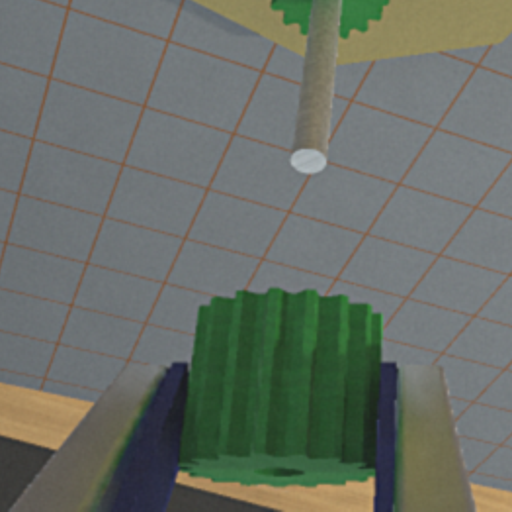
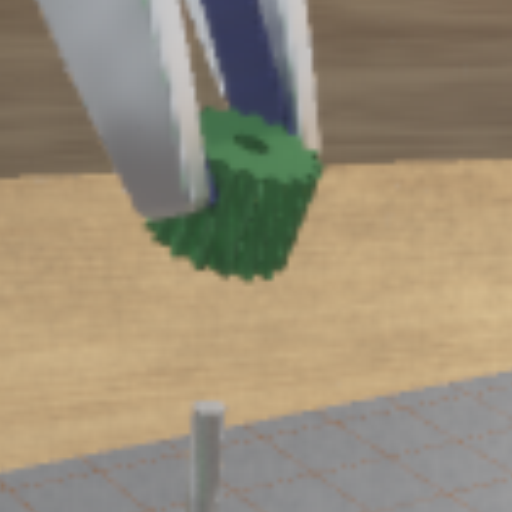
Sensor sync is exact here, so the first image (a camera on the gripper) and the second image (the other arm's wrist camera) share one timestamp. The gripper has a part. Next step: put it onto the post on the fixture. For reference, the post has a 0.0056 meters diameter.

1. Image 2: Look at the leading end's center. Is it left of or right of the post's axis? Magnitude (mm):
1 mm left
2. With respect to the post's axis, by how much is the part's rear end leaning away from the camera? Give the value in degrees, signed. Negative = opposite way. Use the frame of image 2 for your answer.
-9
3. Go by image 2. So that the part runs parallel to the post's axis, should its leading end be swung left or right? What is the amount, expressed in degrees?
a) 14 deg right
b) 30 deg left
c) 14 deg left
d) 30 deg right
a
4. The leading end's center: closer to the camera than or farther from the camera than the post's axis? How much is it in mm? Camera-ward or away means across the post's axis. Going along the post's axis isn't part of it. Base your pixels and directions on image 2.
1 mm farther
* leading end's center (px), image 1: [291, 318]
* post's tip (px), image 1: [308, 161]
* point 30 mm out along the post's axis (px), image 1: [288, 331]
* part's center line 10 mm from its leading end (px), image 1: [285, 399]
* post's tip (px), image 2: [209, 406]
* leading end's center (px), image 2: [215, 241]
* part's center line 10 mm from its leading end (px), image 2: [235, 188]
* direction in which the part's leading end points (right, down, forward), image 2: [-0.36, 0.81, 0.45]
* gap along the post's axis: 29 mm
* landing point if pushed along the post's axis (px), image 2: [203, 403]
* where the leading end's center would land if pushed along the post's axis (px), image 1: [310, 155]
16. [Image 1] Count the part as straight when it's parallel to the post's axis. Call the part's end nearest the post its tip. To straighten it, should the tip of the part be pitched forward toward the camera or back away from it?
The tip should be pitched back away from the camera.
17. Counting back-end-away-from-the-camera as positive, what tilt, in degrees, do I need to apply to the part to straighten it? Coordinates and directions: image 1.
-16 degrees
